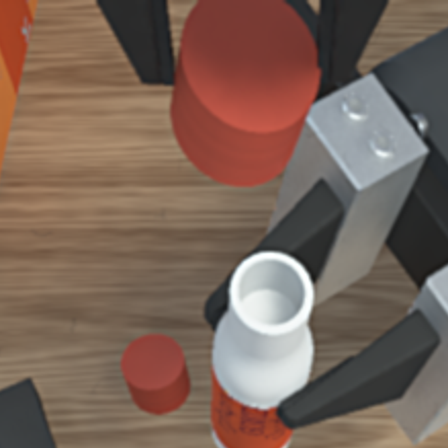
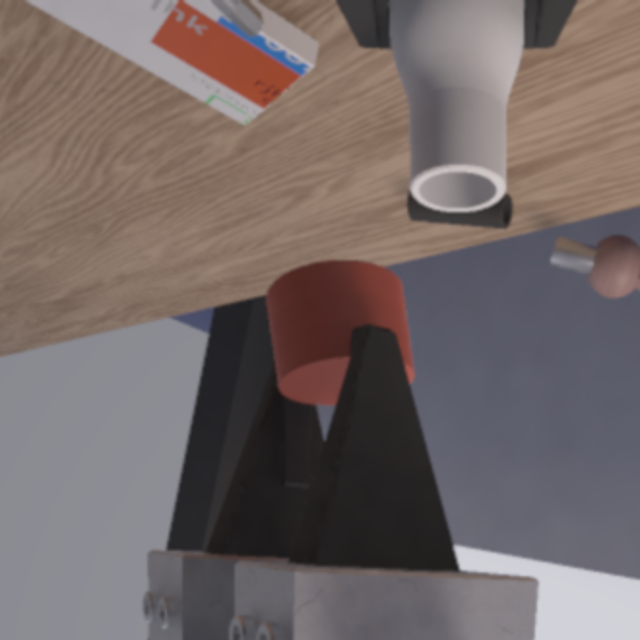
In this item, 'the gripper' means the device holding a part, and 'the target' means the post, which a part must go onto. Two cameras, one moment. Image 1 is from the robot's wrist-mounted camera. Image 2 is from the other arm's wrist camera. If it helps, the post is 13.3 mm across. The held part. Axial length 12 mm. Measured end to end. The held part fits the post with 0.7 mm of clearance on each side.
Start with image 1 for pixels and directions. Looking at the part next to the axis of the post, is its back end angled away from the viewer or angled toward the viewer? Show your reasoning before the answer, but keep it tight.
If it were straight, the part would be seen about 37° from end-on
It's seen about 36° from end-on
Its back end leans 37 - 36 = 1° toward the viewer, so its leading end points away from the viewer
Answer: toward

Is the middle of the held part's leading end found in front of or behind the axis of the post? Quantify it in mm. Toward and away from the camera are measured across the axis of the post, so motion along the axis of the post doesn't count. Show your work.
Image 1: leading end at (234, 122), post at (271, 292)
Image 2: leading end at (334, 292), post at (458, 191)
Let g be the gap along the axis, d the offset away from image 1's camera, and s the offset to the right in image 1
s ≈ -8.1 mm
In image 1 it looks 20.3 mm out along the axis: 0.49 g + 0.87 d + 0.05 s = 20.3
In image 2 it looks 11.7 mm out along the axis: 0.91 g - 0.27 d - 0.3 s = 11.7
Solving: g = 14.8 mm, d = 15.5 mm
Answer: 15.5 mm behind
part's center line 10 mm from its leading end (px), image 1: (248, 71)
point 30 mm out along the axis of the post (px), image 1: (291, 161)
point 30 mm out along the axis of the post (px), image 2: (459, 414)
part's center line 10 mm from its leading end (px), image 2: (345, 366)
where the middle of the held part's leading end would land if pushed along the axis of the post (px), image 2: (331, 175)
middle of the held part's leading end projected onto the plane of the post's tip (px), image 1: (230, 190)

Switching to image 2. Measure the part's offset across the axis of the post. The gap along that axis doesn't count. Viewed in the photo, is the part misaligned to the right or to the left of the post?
Left

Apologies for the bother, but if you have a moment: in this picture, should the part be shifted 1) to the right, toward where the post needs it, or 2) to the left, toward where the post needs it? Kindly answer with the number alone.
1
